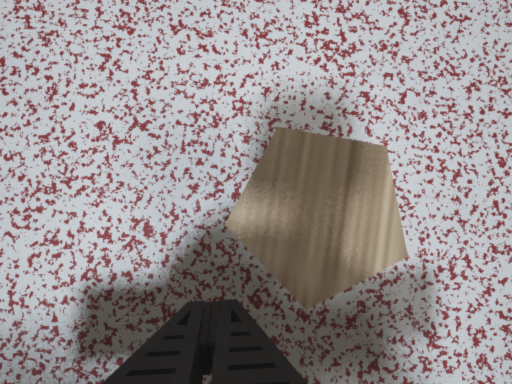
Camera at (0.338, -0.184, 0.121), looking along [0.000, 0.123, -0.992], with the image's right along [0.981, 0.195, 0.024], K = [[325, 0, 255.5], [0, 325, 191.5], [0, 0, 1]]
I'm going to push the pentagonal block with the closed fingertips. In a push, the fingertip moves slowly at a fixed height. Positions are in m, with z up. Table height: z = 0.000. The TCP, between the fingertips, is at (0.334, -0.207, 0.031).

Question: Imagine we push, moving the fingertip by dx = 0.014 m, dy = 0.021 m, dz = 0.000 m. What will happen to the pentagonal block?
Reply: It slides along with almost no turn.

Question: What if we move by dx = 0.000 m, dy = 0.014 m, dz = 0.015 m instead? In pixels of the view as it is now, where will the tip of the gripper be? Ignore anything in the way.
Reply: (219, 269)

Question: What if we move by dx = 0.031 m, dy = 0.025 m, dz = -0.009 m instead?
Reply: (335, 243)

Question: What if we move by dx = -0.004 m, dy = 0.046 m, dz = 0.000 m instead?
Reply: (234, 146)

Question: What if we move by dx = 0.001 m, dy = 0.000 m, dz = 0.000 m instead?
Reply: (219, 315)

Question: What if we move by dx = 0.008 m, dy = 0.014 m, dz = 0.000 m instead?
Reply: (254, 269)
